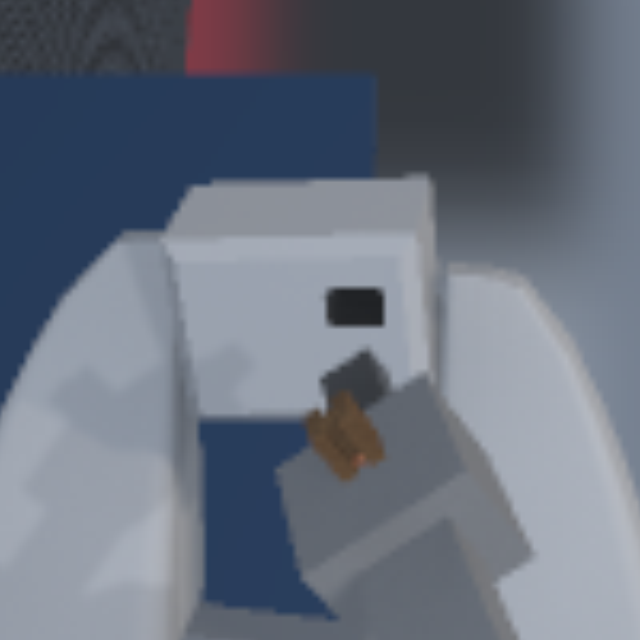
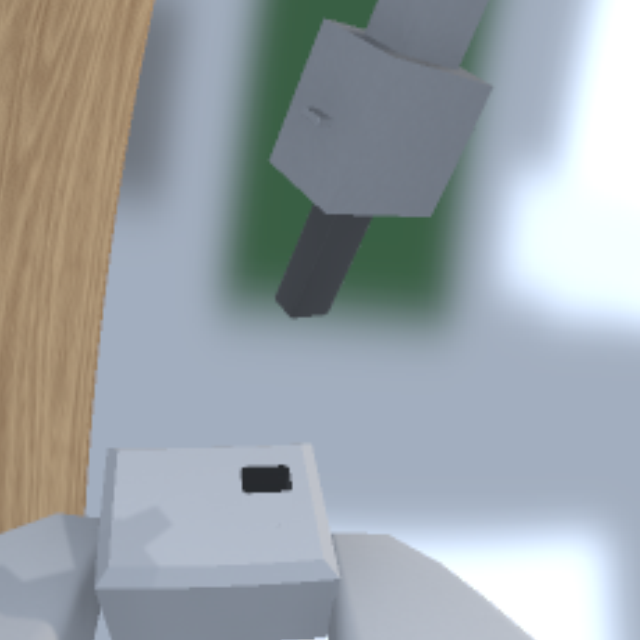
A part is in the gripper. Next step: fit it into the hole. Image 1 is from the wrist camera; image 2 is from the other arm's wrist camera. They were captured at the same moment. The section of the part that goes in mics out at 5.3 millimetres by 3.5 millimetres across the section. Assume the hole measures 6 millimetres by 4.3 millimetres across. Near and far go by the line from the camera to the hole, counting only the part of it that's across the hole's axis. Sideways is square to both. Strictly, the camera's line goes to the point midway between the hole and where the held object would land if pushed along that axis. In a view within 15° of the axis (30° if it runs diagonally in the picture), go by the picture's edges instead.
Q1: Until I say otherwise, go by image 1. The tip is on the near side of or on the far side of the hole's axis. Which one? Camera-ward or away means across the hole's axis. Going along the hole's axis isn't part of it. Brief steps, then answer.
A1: Image 1: tip at (353, 376), hole at (355, 307)
Image 2: tip at (300, 306), hole at (266, 479)
Let g be the gap along the axis, d the offset away from image 1's camera, and s the offset to the right in image 1
s ≈ 1.6 mm
In image 1 it looks 5.8 mm out along the axis: 0.47 g + 0.88 d - 0.01 s = 5.8
In image 2 it looks 18.2 mm out along the axis: 0.65 g - 0.74 d - 0.15 s = 18.2
Solving: g = 22.3 mm, d = -5.3 mm
=> Near side

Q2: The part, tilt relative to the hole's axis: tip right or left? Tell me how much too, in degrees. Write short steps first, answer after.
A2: Tip at (353, 376)
30 mm back along its center line: (423, 578)
If it were straight, that would be at (302, 587)
The difference has a component of 115.5 px right
At about 14.33 px/mm, that's 115.5 / 14.33 = 8.1 mm
Its back end leans asin(8.1 / 30) = 16° that way, so its tip points left
=> 16° left

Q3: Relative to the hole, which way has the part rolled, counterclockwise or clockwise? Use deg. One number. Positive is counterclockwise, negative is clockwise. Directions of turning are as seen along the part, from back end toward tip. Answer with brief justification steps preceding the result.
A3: Across its tip, its midline runs from (329, 392) to (378, 360)
Matched to the hole, that would run from (324, 381) to (383, 371)
So it's rolled about 27° counterclockwise
=> 27
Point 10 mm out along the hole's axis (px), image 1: (341, 355)
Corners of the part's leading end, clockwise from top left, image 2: (272, 298), (310, 295), (328, 315), (290, 319)
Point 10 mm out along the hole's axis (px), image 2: (269, 420)
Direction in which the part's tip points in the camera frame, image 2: [-0.35, 0.83, 0.43]
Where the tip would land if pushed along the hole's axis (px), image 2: (288, 451)
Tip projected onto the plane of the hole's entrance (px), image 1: (382, 266)

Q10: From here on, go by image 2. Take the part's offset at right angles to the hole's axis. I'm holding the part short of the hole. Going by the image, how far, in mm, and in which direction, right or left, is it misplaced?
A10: 2.5 mm, right
